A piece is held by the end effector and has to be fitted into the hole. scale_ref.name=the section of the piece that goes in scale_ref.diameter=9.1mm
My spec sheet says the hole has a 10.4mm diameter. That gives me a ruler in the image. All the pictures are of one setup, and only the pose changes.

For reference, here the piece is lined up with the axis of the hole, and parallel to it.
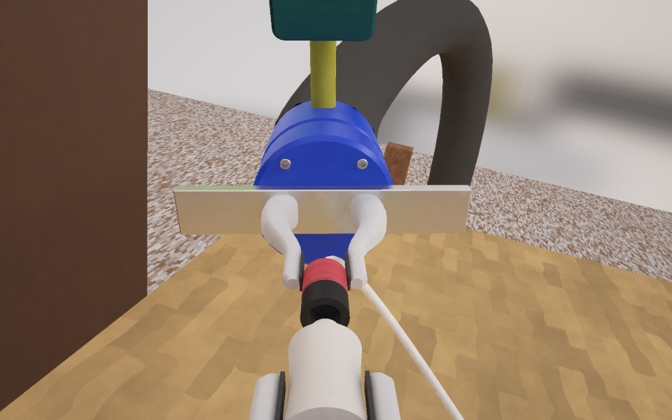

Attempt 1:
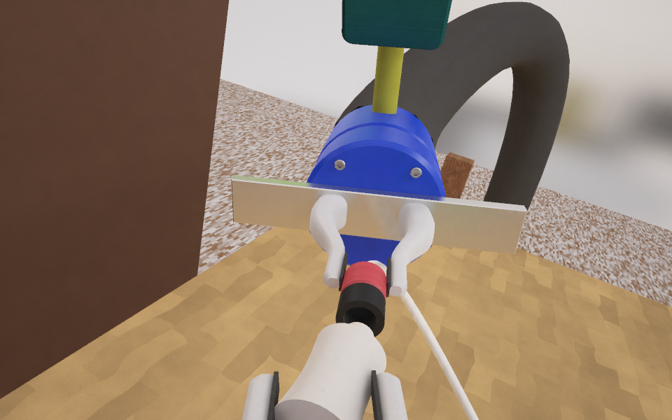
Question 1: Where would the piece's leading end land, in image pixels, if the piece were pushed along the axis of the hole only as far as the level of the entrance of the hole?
[361, 317]

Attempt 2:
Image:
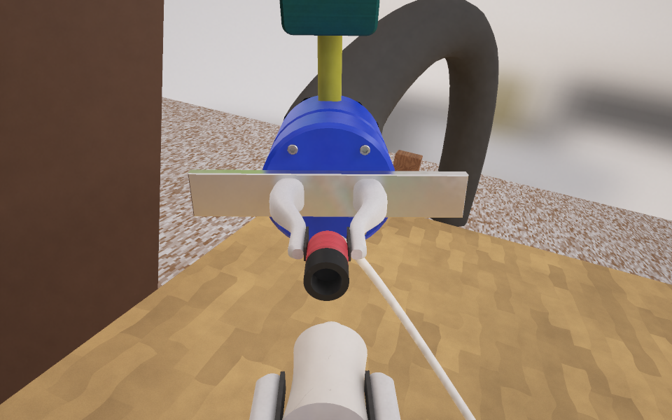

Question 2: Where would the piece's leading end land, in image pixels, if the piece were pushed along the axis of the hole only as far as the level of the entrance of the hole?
[332, 294]
